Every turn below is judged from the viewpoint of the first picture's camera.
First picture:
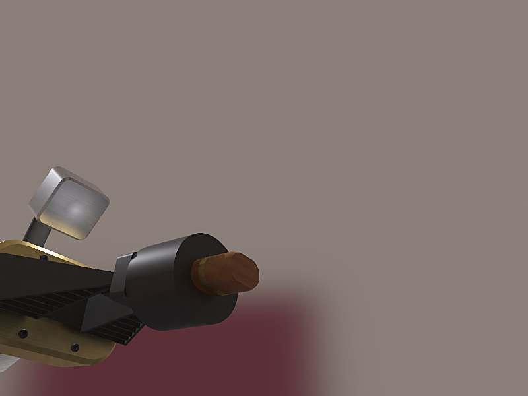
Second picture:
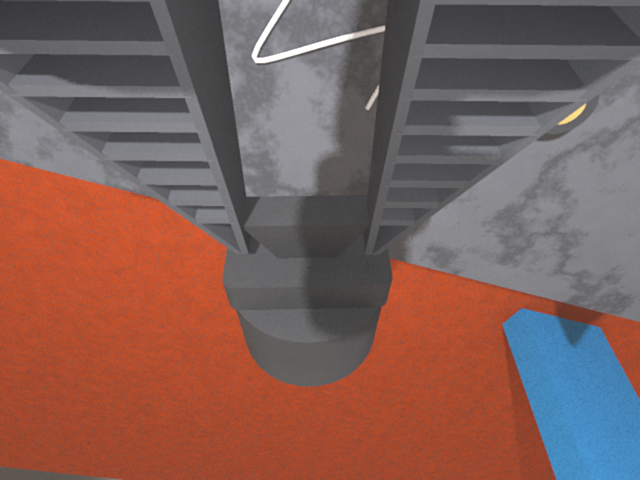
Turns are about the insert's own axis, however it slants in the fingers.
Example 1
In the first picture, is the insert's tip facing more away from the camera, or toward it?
toward
